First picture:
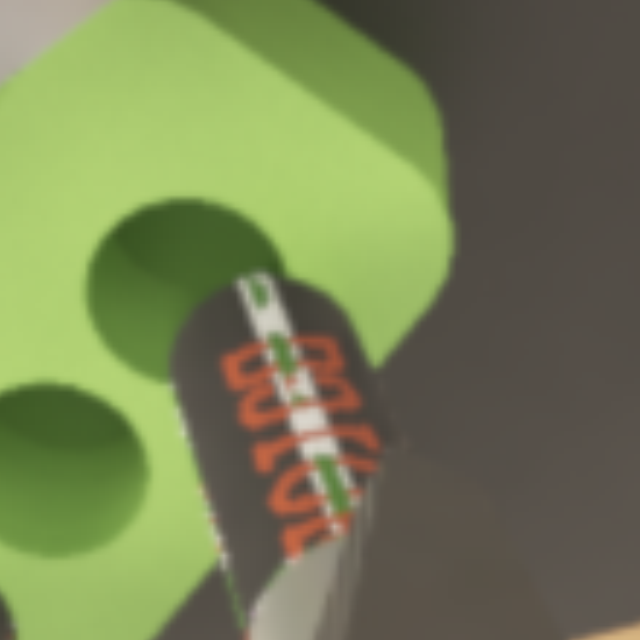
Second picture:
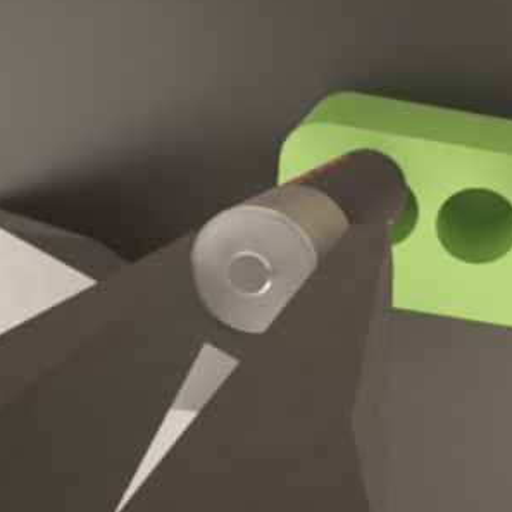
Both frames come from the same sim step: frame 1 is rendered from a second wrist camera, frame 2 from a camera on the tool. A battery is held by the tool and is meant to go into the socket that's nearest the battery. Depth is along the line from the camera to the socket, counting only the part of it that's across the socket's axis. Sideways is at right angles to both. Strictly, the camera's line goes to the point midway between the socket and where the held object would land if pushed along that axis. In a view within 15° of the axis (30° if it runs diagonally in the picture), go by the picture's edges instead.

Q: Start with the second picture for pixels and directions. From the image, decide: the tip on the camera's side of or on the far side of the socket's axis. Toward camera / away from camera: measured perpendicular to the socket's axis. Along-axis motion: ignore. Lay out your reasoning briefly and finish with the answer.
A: The second picture: tip at (367, 189), socket at (376, 209)
The first picture: tip at (264, 361), socket at (188, 294)
Let g be the gap along the axis, d the offset away from the second picture's camera, and s the offset to the right in the second picture
s ≈ -3.0 mm
In the second picture it looks -2.6 mm out along the axis: 0.43 g + 0.9 d + 0.02 s = -2.6
In the first picture it looks 4.1 mm out along the axis: 0.41 g - 0.64 d + 0.65 s = 4.1
Solving: g = 5.9 mm, d = -5.7 mm
So: Camera's side

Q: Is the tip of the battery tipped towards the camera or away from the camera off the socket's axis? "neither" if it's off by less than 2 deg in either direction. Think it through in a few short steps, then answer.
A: Tip at (367, 189)
50 mm back along its center line: (253, 271)
If it were straight, that would be at (283, 353)
The difference has a component of 58.6 px towards the camera
At about 7.74 px/mm, that's 58.6 / 7.74 = 7.6 mm
Its rear end leans asin(7.6 / 50) = 9° that way, so its tip points away from the camera
So: Away

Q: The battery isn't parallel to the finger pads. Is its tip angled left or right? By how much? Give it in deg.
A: Right, 3 deg

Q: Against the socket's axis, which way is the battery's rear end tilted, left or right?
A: Left
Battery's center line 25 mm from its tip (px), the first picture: (329, 537)
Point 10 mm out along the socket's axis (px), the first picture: (180, 351)
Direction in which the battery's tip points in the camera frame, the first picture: [-0.20, -0.53, 0.83]
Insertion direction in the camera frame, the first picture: [0.00, -0.50, 0.86]
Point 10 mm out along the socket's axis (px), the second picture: (366, 232)
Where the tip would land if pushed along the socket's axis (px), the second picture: (373, 177)
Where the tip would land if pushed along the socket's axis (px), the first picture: (266, 327)

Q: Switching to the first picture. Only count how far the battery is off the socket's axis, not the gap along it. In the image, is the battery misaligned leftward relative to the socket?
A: No

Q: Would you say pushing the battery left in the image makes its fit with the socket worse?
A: No
